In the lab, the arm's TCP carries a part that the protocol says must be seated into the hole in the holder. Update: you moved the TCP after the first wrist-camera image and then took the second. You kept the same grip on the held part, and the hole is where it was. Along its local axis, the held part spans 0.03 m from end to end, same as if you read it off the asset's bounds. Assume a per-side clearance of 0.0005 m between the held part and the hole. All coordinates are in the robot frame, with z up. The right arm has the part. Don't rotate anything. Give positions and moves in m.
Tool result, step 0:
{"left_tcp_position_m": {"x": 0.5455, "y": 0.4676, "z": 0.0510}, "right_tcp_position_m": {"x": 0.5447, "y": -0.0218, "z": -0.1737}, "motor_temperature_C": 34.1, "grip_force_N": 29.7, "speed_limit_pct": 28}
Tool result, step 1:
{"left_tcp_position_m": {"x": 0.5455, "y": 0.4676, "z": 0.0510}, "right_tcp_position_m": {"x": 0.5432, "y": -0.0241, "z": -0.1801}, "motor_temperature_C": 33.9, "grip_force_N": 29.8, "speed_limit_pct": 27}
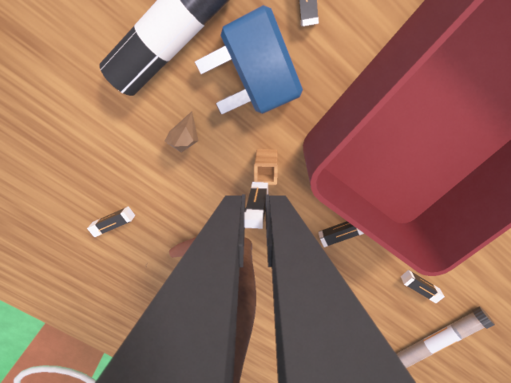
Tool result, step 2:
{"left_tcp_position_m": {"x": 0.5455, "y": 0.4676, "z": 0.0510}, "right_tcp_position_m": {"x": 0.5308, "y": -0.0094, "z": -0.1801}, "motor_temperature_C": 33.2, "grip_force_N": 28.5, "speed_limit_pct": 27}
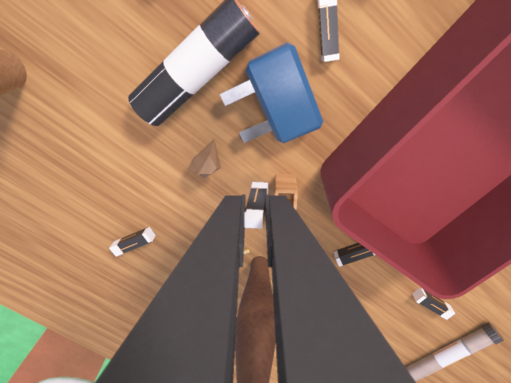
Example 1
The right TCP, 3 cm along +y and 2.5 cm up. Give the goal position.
{"x": 0.5308, "y": 0.0206, "z": -0.1551}
